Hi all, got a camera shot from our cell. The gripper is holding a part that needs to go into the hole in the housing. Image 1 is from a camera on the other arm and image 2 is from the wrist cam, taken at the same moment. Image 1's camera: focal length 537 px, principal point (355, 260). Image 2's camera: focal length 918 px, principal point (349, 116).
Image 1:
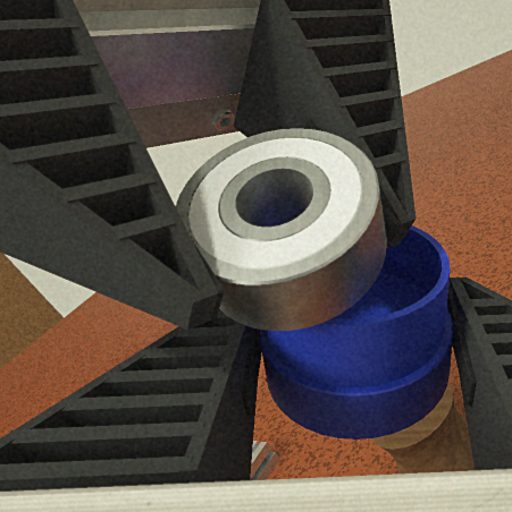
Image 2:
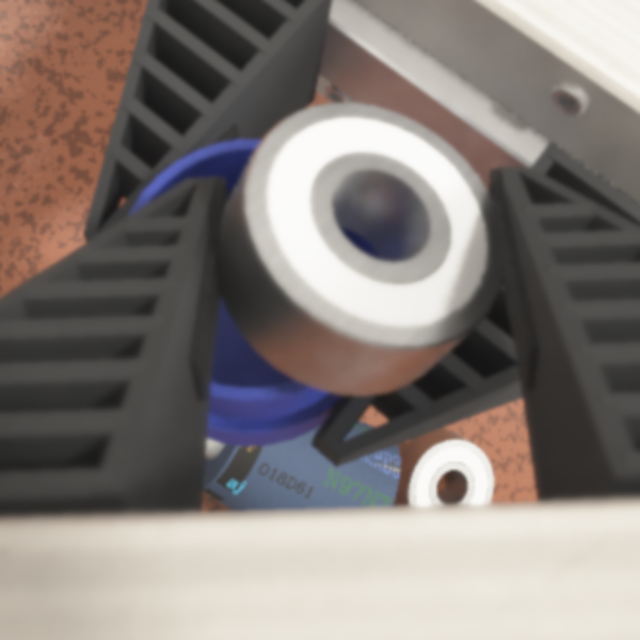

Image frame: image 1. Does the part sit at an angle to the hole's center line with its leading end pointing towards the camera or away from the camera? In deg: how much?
away, 19 degrees
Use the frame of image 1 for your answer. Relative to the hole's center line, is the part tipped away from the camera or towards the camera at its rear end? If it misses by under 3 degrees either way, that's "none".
towards
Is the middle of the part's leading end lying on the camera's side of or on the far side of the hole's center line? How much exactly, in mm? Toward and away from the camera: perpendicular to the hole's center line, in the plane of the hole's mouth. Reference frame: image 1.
camera's side, 3.5 mm
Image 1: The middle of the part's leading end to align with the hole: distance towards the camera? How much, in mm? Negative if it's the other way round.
-3.5
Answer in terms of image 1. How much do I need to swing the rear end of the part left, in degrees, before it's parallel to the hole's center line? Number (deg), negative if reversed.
-8
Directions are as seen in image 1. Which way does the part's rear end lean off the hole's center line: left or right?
left
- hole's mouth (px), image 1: (353, 262)
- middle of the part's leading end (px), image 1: (293, 249)
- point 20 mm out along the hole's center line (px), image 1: (349, 150)
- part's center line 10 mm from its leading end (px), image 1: (277, 205)
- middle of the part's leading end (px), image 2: (340, 268)
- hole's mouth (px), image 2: (253, 260)
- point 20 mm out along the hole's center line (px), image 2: (252, 194)
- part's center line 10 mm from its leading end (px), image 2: (374, 223)
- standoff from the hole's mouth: 5.7 mm
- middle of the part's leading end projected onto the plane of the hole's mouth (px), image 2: (336, 284)
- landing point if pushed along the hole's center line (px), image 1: (297, 278)
